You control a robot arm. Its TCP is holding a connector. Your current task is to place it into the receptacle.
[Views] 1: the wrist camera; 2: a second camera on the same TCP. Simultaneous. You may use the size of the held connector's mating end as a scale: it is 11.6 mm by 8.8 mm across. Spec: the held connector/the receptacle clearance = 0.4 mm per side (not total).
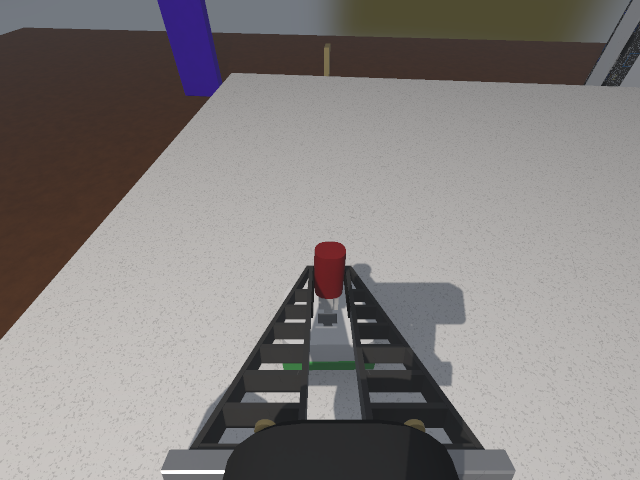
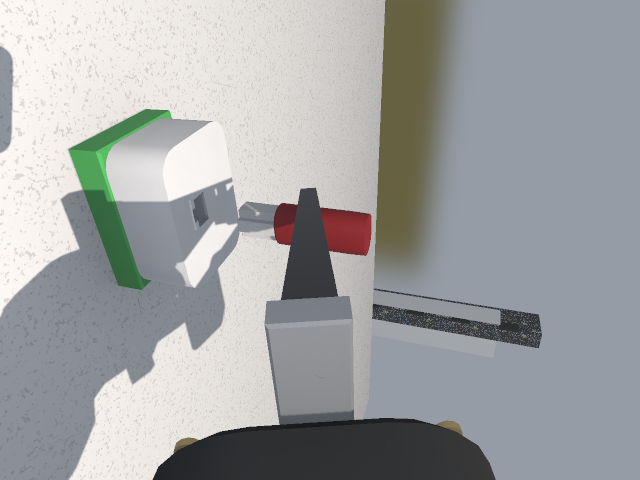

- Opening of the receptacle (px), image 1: (327, 318)
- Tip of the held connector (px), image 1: (327, 305)
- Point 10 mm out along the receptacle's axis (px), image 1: (327, 310)
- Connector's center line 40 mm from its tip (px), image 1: (329, 261)
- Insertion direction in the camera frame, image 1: [0.00, 0.70, 0.71]
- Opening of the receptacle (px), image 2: (201, 209)
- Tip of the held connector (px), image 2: (243, 218)
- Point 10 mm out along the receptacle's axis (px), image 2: (223, 212)
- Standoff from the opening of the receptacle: 20.3 mm
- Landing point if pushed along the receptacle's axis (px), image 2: (197, 212)
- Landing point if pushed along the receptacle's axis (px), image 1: (327, 322)

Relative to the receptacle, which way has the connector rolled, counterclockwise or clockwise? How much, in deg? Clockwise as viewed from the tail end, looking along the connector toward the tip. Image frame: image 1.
Clockwise, 0.7°

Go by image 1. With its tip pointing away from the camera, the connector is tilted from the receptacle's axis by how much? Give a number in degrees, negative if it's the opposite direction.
-0.4

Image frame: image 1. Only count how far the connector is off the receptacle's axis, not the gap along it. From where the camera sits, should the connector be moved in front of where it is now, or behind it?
behind

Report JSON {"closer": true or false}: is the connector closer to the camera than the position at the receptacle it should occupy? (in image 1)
{"closer": true}

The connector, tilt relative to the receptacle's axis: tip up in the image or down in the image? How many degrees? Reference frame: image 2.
Up, 0.3°

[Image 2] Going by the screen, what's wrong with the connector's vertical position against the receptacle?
It's low

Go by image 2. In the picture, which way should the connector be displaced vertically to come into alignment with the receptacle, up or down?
Up
